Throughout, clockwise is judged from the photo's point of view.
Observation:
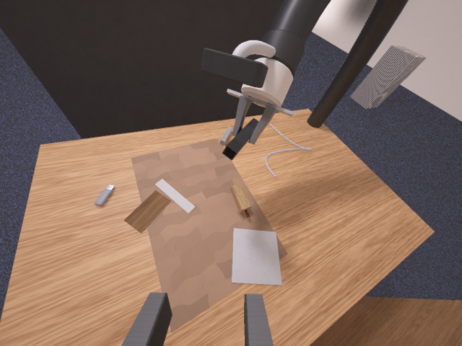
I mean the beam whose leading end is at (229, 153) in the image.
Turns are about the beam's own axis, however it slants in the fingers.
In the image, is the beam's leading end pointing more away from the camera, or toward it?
Toward
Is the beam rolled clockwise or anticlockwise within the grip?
Clockwise
